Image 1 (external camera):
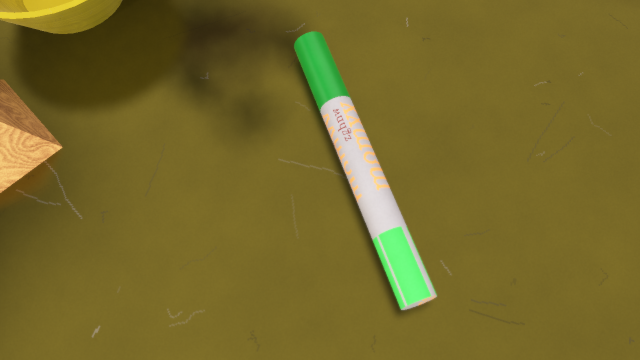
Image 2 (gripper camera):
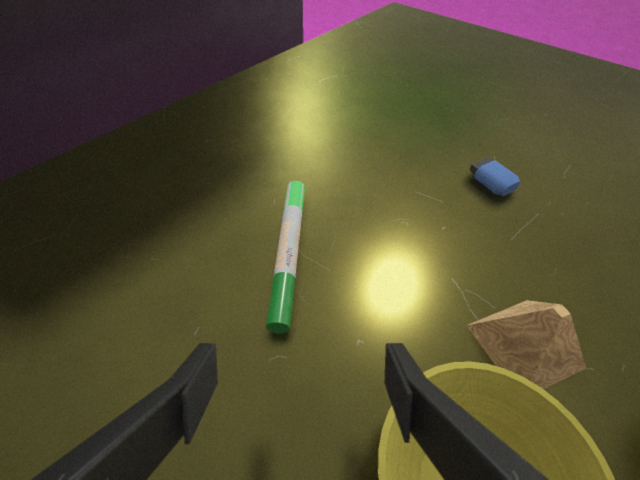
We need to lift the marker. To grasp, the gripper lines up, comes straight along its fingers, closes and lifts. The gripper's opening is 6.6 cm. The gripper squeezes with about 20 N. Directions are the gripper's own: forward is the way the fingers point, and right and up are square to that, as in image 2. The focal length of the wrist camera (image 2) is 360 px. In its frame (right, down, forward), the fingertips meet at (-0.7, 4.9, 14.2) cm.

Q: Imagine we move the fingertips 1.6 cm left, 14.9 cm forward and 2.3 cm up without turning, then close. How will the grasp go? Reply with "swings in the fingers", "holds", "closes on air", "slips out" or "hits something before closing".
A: holds

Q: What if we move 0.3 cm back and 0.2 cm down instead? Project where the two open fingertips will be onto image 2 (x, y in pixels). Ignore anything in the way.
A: (215, 372) and (386, 371)

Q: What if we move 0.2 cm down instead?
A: (217, 367) and (384, 367)

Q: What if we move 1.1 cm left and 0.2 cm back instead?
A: (188, 365) and (357, 365)

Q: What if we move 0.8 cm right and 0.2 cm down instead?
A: (238, 368) and (405, 367)

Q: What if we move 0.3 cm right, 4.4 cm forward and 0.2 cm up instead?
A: (245, 316) and (373, 316)

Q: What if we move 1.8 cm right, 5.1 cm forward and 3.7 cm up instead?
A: (274, 246) and (402, 246)

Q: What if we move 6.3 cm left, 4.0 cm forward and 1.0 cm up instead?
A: (110, 303) and (244, 303)

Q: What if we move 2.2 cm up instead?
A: (214, 311) and (386, 311)
